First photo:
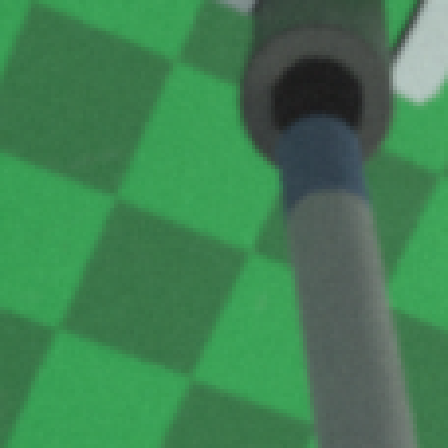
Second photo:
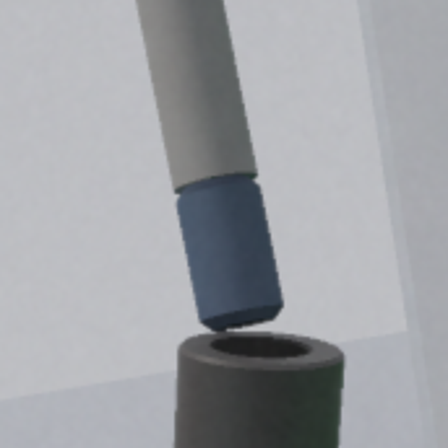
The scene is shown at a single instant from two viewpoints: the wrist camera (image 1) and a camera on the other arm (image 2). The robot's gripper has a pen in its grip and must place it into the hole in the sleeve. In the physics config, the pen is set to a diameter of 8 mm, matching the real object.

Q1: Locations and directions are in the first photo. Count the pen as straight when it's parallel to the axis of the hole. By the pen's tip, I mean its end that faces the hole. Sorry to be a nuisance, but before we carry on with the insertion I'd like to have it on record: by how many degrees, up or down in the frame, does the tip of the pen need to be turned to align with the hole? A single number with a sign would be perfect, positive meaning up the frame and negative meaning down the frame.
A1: -21°
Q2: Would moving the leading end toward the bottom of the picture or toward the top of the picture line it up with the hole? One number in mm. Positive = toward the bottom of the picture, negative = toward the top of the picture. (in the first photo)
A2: -4
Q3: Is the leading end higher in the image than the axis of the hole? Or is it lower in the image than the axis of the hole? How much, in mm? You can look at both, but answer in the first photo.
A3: 4 mm lower
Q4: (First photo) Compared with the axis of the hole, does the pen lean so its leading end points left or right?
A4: left
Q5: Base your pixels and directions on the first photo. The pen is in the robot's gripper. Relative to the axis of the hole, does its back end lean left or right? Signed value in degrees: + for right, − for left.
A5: +6
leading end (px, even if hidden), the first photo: (316, 146)
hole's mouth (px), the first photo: (316, 103)
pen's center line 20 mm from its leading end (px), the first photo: (337, 270)
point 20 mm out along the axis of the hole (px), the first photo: (313, 147)
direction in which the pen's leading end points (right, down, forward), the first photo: [-0.12, -0.70, 0.70]
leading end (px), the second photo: (243, 324)
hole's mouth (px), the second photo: (261, 346)
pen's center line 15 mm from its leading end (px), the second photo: (212, 165)
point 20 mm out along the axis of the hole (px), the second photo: (273, 120)
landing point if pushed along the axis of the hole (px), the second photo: (243, 338)
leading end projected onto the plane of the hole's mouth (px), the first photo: (316, 144)
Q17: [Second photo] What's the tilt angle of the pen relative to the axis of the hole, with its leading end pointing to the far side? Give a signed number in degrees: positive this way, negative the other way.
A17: -16
